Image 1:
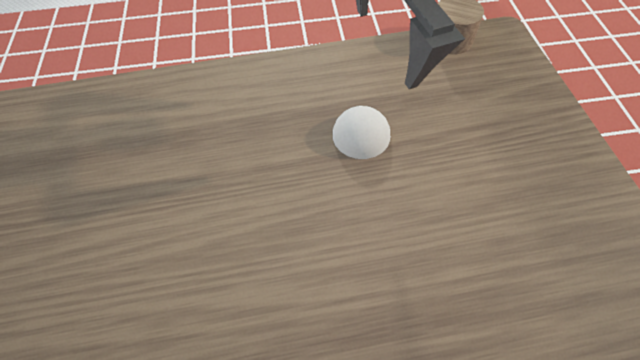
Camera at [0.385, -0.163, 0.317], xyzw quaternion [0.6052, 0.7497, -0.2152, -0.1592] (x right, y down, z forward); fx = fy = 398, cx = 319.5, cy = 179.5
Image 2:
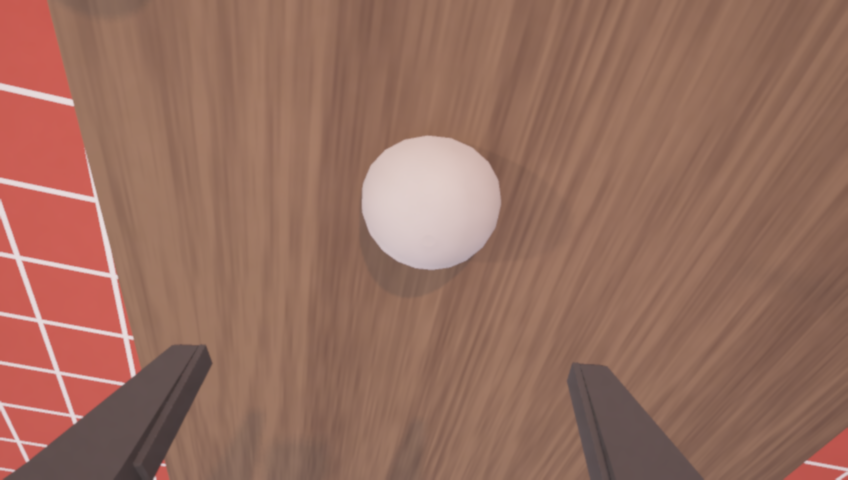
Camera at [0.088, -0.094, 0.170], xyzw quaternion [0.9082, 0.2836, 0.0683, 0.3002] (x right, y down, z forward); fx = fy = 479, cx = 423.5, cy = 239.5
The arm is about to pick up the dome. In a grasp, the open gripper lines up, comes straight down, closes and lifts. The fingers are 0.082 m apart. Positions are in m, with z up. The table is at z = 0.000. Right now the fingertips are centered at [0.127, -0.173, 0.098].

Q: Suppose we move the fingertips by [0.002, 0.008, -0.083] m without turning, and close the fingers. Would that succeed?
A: No.
